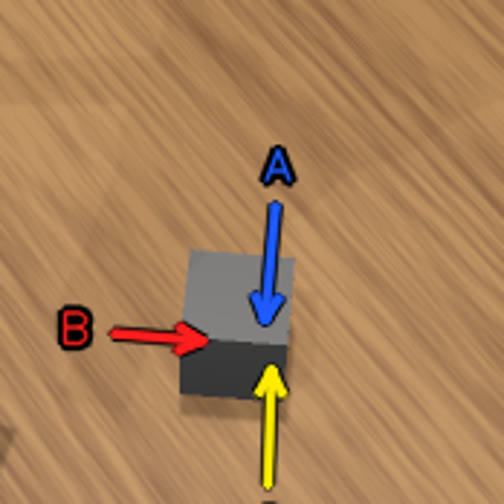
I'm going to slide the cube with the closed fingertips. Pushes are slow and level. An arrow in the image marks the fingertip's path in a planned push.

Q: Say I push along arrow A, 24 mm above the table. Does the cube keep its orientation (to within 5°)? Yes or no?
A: No
